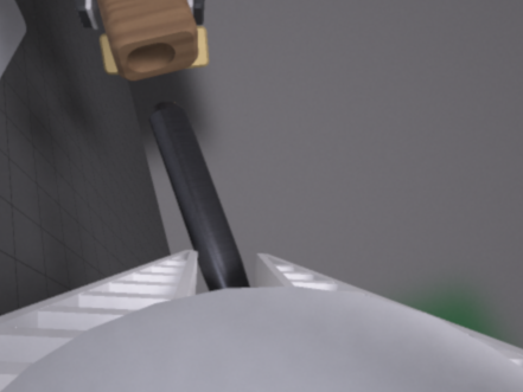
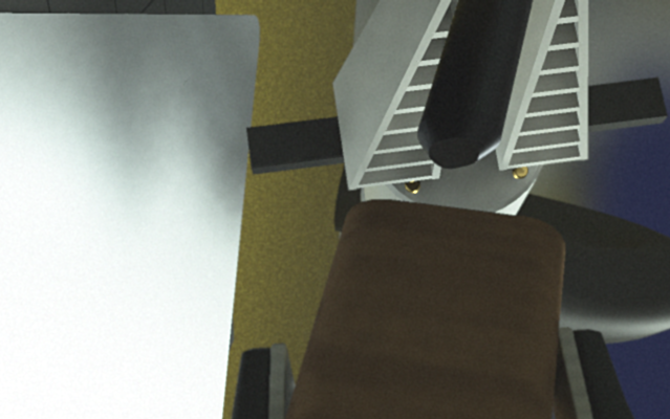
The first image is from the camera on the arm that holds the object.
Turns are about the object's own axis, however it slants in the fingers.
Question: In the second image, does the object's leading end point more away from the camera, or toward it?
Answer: Toward
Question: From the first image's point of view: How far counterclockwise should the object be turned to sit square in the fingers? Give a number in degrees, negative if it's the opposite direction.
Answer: 29
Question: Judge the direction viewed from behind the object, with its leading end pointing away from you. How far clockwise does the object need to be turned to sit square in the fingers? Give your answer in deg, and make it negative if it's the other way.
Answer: -29
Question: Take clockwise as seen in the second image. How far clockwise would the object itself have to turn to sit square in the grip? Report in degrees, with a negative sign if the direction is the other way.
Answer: 29
